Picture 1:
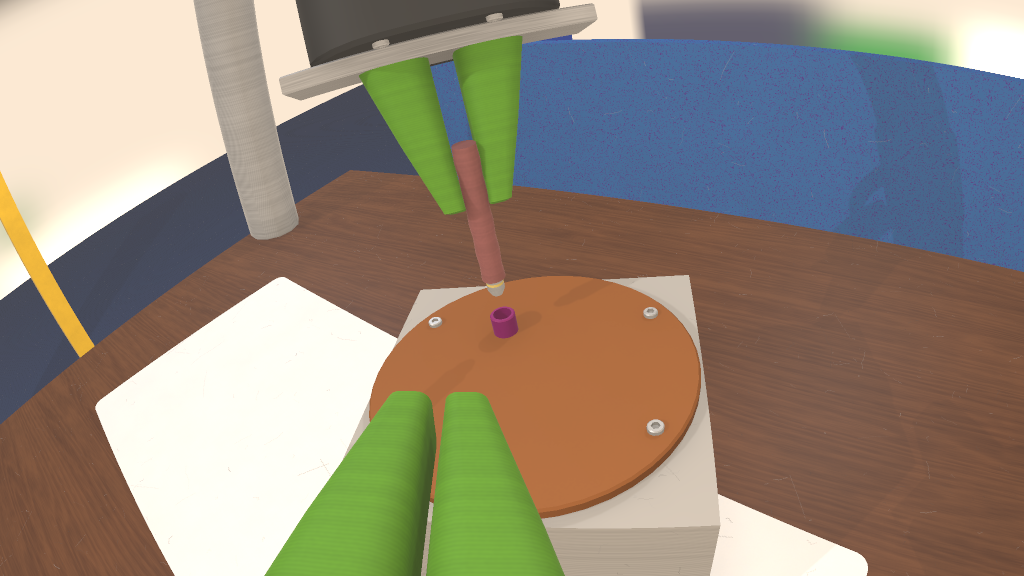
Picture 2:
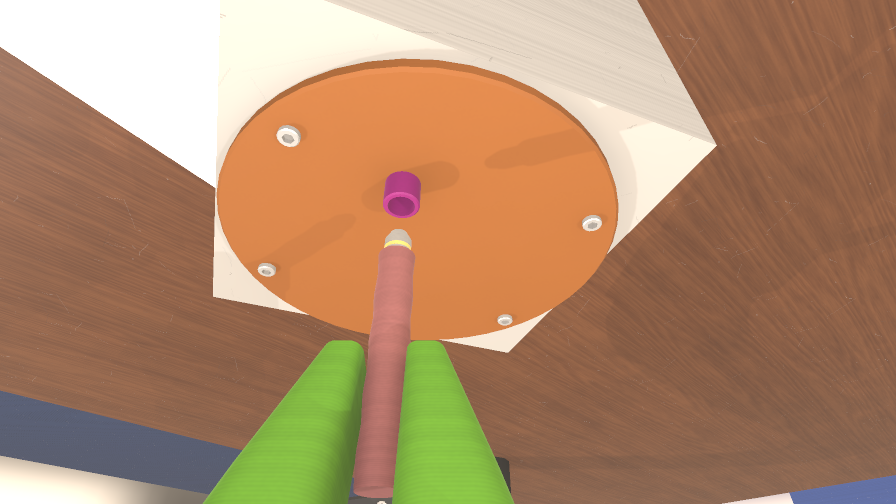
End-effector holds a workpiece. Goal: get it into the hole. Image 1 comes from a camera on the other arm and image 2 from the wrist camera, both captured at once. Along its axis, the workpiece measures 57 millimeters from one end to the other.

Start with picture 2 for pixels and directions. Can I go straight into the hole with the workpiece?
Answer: Yes. It's lined up and straight, so push it straight in.
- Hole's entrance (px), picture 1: (502, 313)
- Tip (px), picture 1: (497, 293)
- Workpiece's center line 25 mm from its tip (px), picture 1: (483, 233)
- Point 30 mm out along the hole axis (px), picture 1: (486, 244)
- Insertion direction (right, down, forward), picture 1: [0.17, 0.81, 0.56]
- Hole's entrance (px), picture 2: (401, 206)
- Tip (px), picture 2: (398, 234)
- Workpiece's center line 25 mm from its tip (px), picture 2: (391, 324)
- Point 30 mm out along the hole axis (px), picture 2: (392, 306)
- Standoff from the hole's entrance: 9.4 mm
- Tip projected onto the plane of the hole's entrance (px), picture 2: (401, 206)
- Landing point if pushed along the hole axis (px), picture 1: (502, 313)
